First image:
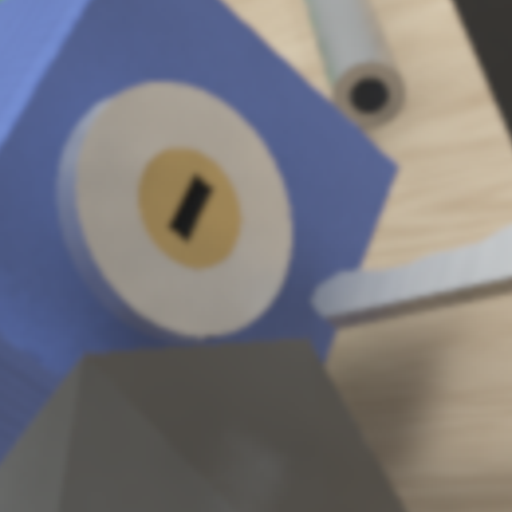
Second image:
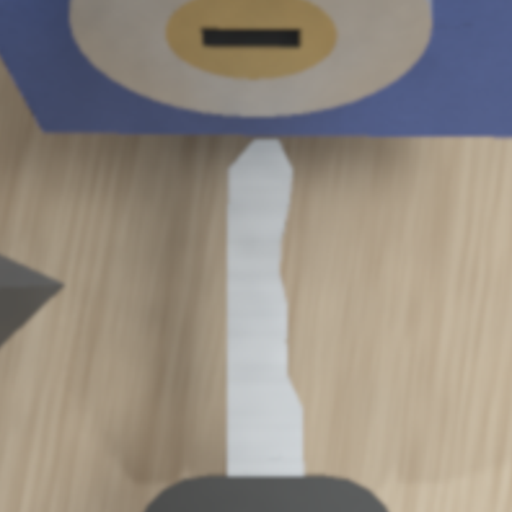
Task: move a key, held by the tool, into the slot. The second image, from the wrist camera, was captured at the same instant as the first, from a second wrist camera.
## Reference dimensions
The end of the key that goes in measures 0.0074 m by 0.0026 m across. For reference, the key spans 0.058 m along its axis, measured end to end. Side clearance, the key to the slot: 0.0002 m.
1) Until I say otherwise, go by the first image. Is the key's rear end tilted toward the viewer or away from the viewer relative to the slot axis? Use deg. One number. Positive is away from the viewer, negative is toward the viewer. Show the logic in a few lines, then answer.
Tip at (321, 301)
20 mm back along its center line: (458, 270)
If it were straight, that would be at (449, 263)
The difference has a component of 7.2 px away from the viewer
At about 6.11 px/mm, that's 7.2 / 6.11 = 1.2 mm
Its rear end leans asin(1.2 / 20) = 3° that way, so its tip points toward the viewer
Answer: 3

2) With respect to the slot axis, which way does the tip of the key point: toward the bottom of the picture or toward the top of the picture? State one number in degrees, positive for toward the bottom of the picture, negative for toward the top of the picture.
-3

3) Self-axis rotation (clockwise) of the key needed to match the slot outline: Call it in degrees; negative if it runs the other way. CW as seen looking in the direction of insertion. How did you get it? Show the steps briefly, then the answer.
Across its tip, its midline runs from (318, 309) to (324, 293)
Matched to the slot, that would run from (318, 309) to (324, 293)
So it's rolled about 0°
Answer: 0

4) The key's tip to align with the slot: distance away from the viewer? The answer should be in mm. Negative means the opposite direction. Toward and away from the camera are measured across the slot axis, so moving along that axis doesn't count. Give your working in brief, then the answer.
The first image: tip at (321, 301), slot at (191, 207)
The second image: tip at (266, 144), slot at (251, 37)
Let g be the gap along the axis, d the offset away from the first image's camera, and s the offset downward in the first image
s ≈ 14.4 mm
In the first image it looks 9.4 mm out along the axis: 0.65 g + 0.76 d - 0.05 s = 9.4
In the second image it looks 1.6 mm across the axis (right is positive): 0.79 d - 0.61 s = 1.6
Solving: g = 0.2 mm, d = 13.1 mm
Answer: -13.1
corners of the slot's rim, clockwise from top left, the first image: (194, 171), (214, 188), (187, 244), (166, 227)
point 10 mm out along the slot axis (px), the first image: (252, 183)
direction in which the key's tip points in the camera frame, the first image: [-0.82, 0.19, 0.54]
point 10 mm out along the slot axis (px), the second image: (249, 161)
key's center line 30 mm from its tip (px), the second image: (266, 447)
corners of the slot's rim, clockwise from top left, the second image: (200, 26), (301, 28), (300, 48), (202, 47)
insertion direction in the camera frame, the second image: [0.01, -0.99, 0.11]
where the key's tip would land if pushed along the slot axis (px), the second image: (266, 141)
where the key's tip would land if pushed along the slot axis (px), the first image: (319, 302)

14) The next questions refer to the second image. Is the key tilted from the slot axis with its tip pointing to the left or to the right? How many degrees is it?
left, 1 degree

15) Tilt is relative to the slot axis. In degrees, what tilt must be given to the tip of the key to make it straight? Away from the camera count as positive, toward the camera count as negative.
+5°

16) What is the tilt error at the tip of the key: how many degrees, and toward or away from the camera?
5° toward the camera
